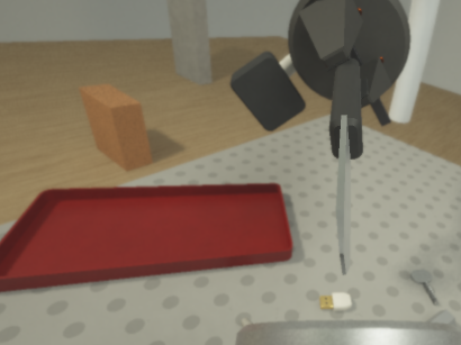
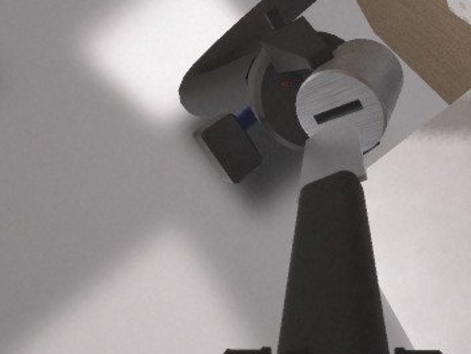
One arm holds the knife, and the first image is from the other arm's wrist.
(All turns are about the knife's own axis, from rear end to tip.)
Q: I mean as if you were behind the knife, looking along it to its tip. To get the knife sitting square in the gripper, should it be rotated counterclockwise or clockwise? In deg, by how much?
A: 24° clockwise

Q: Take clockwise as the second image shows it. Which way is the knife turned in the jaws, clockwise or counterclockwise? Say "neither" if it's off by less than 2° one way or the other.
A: counterclockwise

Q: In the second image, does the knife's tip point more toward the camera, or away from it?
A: away

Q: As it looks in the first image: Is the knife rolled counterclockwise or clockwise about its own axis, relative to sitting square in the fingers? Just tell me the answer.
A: clockwise
